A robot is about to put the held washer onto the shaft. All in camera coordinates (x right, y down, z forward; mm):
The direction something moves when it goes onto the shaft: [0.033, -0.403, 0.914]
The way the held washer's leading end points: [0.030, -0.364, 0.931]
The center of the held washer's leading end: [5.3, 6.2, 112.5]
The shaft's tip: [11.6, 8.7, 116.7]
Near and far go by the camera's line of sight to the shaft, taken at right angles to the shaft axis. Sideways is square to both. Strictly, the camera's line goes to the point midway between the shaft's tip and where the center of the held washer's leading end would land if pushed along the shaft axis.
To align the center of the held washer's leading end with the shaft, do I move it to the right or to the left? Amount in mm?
Right, 5.8 mm
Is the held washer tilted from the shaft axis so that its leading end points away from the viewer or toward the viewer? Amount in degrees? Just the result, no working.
Away, 2.4°
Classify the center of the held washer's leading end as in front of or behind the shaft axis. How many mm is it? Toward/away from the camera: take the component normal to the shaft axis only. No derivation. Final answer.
In front, 4.5 mm
